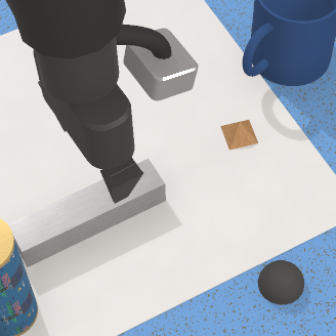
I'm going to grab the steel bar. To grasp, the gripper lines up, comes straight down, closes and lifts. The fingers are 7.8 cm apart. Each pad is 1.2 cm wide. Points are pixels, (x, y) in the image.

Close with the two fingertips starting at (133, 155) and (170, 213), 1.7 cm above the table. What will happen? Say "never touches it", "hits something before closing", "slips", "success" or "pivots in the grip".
pivots in the grip
